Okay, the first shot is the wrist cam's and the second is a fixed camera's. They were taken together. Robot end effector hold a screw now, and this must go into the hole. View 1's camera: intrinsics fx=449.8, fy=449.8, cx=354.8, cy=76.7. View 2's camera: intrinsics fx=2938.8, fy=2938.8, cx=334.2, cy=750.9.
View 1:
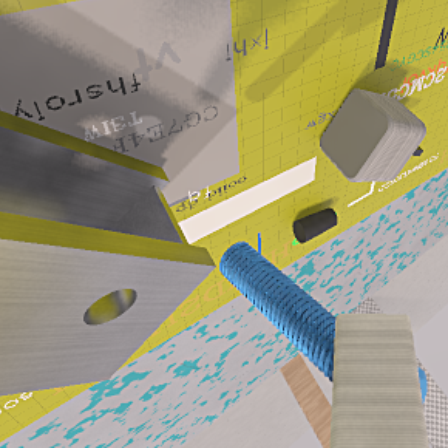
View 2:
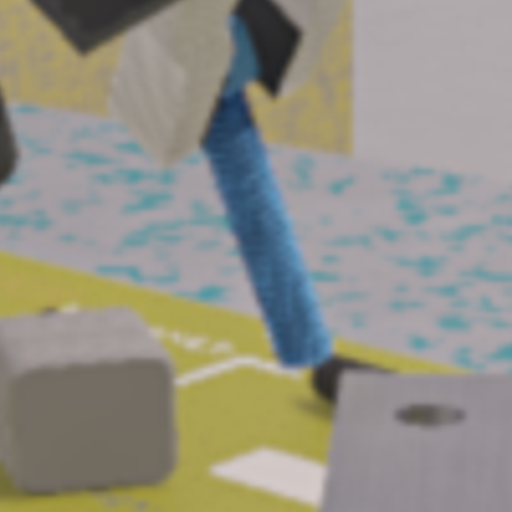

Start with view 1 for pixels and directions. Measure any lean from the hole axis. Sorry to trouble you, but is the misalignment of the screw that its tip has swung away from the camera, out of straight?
Yes
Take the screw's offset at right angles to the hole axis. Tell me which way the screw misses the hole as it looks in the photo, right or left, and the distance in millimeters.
Right, 35 millimeters
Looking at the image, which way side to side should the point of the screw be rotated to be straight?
Right
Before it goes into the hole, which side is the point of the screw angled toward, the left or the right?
It's angled toward the left.
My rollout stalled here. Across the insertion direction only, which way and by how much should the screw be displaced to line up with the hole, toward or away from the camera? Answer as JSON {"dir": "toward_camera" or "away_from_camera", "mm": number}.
{"dir": "toward_camera", "mm": 8}
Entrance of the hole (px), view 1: (111, 306)
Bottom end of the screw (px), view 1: (234, 257)
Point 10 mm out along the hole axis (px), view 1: (122, 338)
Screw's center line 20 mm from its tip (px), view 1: (273, 292)
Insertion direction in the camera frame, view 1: [-0.61, -0.55, 0.57]
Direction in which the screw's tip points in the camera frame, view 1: [-0.73, -0.26, 0.63]
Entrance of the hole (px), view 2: (429, 415)
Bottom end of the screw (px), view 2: (306, 357)
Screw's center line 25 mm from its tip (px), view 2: (267, 243)
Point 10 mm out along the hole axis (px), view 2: (429, 364)
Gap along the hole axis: 3 mm
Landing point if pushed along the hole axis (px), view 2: (306, 372)
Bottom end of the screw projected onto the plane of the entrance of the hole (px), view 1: (230, 250)
